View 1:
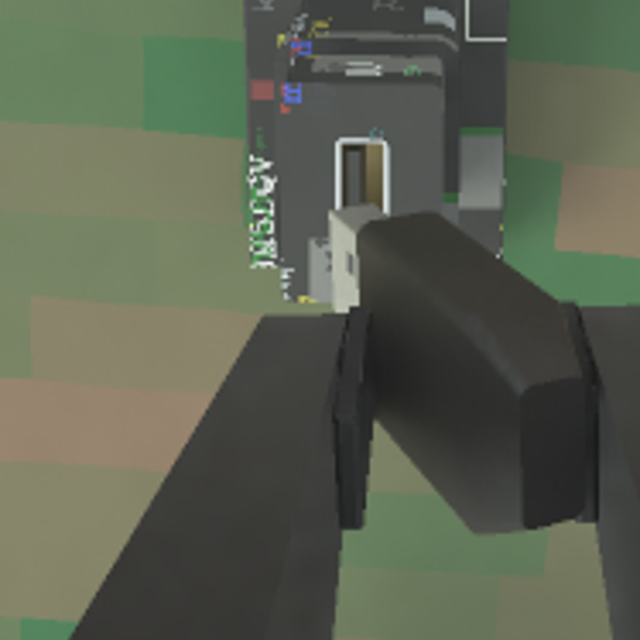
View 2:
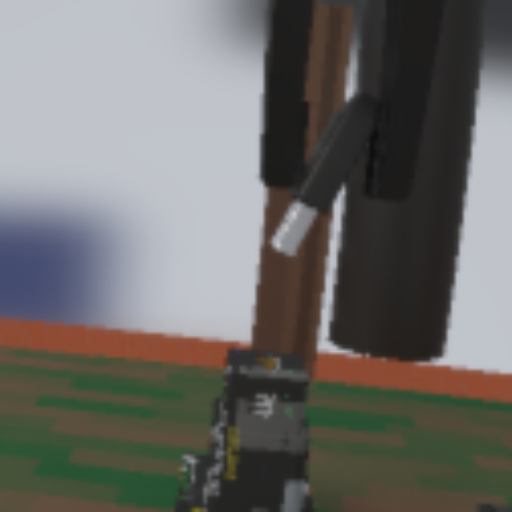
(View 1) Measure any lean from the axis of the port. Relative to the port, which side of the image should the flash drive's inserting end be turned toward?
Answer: Right
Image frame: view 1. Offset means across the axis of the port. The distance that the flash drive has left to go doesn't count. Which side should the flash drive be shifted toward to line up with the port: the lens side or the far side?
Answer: the far side
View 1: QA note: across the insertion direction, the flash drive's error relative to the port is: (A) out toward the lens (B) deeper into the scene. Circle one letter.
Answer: A
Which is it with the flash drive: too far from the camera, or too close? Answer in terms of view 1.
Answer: Too close to the camera, 2.1 mm.
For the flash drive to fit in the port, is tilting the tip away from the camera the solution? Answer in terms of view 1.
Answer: No
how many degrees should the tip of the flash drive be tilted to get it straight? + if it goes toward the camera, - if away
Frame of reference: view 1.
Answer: +6°
